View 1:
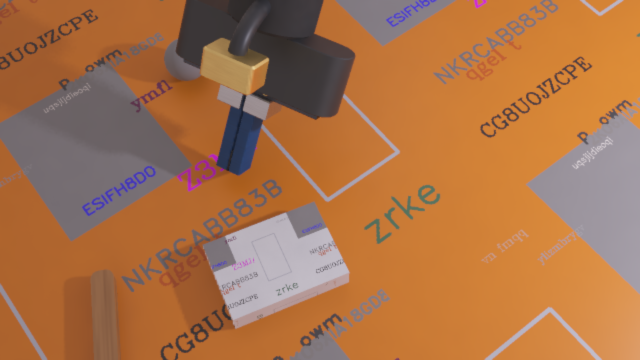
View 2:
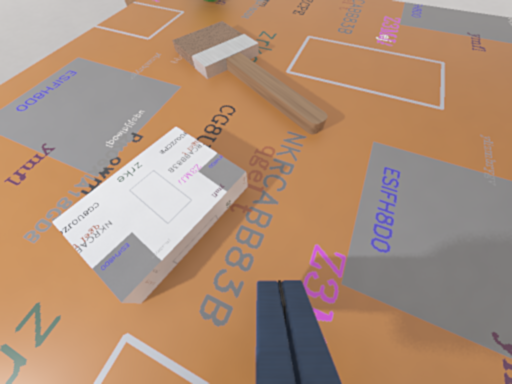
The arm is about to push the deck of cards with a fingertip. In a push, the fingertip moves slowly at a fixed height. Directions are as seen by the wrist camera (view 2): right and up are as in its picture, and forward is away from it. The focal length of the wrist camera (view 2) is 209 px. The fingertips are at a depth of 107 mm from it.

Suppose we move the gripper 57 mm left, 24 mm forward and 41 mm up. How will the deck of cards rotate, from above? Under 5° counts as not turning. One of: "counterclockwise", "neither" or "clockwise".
neither

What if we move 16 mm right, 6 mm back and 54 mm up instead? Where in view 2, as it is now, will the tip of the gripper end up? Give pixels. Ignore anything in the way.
(313, 195)

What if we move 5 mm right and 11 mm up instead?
(288, 279)

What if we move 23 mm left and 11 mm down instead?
(233, 322)

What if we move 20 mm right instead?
(318, 300)
